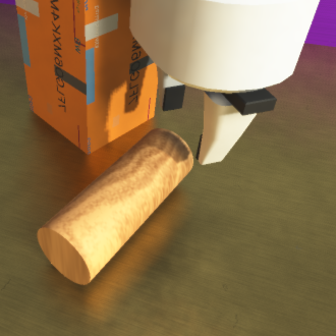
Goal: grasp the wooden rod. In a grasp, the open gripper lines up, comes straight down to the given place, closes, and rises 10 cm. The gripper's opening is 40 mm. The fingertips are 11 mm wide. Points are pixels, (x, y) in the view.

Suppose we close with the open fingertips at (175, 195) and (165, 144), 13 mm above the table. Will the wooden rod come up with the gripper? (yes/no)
no
